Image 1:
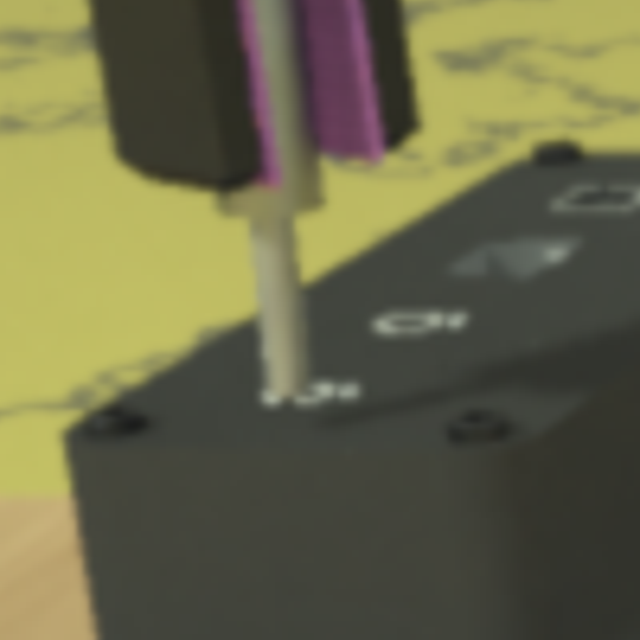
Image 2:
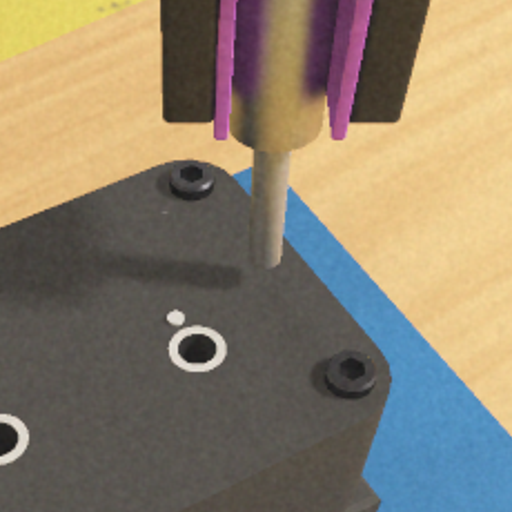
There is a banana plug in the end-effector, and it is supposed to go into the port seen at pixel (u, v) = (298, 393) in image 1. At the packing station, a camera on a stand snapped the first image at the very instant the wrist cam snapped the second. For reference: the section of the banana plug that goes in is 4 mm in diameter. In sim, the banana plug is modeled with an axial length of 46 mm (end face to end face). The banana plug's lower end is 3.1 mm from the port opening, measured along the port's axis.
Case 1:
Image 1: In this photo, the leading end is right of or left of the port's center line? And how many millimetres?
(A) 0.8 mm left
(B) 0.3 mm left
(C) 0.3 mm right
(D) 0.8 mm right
A
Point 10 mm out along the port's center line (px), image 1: (283, 290)
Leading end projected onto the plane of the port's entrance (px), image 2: (261, 280)
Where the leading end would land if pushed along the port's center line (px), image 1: (295, 430)
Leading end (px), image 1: (290, 397)
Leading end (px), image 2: (263, 261)
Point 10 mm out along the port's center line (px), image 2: (198, 287)
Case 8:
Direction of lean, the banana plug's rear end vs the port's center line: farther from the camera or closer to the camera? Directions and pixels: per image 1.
Closer
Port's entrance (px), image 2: (197, 349)
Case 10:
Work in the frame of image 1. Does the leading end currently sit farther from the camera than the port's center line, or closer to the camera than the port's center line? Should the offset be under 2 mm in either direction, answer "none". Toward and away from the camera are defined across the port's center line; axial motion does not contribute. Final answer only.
Closer
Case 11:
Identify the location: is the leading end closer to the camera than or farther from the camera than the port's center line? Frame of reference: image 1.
Closer
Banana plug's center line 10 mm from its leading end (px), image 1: (279, 291)
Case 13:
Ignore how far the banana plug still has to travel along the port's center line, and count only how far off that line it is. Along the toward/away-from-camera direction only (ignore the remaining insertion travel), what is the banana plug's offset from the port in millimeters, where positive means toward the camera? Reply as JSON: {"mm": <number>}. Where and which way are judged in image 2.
{"mm": -11.2}
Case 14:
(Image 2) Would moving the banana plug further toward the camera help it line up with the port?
Yes
